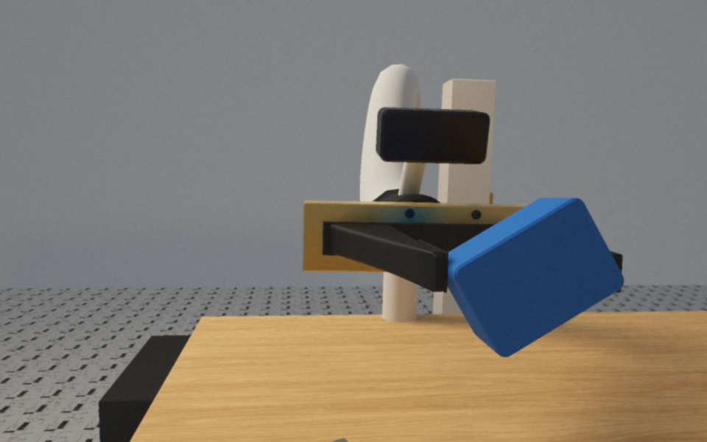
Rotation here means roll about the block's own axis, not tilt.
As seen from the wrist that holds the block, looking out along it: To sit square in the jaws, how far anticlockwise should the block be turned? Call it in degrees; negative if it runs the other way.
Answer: 31
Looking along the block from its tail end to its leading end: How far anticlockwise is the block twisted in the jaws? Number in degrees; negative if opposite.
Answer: -31
